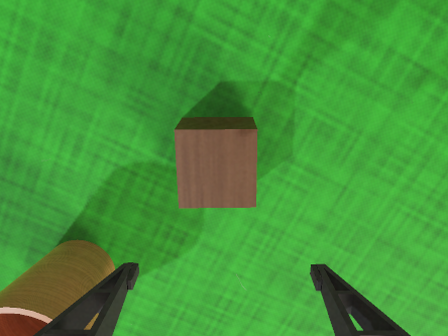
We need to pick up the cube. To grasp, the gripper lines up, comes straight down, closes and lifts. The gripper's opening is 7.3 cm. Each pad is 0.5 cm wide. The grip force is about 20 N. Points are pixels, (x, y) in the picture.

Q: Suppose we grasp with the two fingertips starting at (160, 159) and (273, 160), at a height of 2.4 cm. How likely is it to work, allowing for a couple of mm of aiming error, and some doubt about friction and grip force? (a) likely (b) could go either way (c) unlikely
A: a
